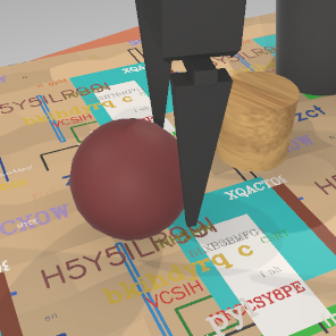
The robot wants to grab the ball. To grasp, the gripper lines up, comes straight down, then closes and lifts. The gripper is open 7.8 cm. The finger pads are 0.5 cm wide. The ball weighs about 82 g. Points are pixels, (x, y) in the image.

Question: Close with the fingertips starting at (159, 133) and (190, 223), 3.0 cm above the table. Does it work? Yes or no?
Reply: No
